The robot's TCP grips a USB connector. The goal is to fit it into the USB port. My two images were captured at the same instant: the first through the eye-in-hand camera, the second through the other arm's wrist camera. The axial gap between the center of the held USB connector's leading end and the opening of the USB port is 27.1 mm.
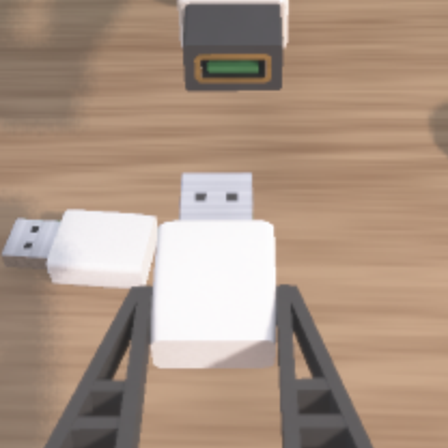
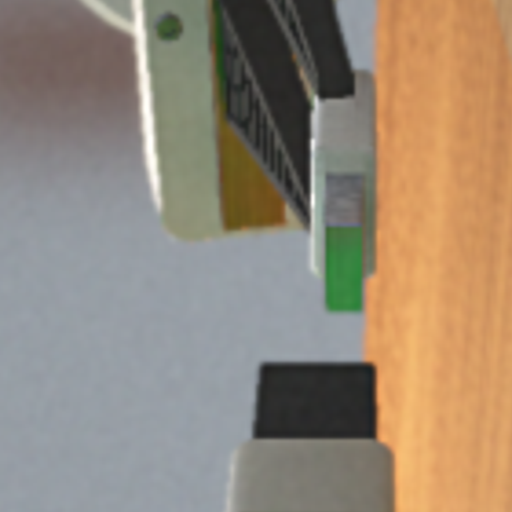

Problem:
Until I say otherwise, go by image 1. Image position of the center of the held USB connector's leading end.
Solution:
(217, 180)

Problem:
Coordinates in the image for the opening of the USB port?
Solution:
(233, 68)

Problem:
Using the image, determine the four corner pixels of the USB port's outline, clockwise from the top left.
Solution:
(200, 59), (265, 58), (265, 78), (201, 78)

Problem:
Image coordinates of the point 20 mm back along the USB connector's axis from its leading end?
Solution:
(215, 275)

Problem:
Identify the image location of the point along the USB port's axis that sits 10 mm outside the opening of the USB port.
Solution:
(233, 104)

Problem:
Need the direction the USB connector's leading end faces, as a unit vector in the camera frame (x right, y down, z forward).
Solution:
[0.00, -0.73, 0.69]

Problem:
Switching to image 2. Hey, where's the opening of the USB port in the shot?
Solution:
(319, 439)

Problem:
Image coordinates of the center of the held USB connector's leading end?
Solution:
(343, 270)

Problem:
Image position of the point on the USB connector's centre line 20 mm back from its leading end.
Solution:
(345, 183)

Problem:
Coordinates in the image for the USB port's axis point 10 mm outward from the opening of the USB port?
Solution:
(321, 379)

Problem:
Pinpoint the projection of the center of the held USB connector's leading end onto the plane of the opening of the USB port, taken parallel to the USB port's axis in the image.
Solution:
(340, 417)

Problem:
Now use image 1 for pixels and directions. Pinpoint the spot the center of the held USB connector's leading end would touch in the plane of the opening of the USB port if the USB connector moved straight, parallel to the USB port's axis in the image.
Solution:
(219, 77)

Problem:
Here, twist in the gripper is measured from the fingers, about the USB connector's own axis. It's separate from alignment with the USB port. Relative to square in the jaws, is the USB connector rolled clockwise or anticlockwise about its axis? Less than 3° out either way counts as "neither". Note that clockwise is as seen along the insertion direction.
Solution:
neither

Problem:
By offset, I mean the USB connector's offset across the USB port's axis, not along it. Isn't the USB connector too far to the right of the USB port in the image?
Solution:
No

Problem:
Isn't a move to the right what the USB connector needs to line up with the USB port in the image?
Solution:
Yes

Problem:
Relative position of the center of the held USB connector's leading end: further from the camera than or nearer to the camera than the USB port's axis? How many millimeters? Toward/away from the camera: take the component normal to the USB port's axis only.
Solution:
further, 2.2 mm

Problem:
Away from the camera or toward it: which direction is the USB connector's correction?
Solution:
Toward the camera.

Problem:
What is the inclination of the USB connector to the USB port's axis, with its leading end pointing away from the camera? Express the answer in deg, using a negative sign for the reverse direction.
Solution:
0.0

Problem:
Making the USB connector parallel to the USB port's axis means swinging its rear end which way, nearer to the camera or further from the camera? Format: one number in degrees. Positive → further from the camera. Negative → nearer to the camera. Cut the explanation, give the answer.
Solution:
0.0
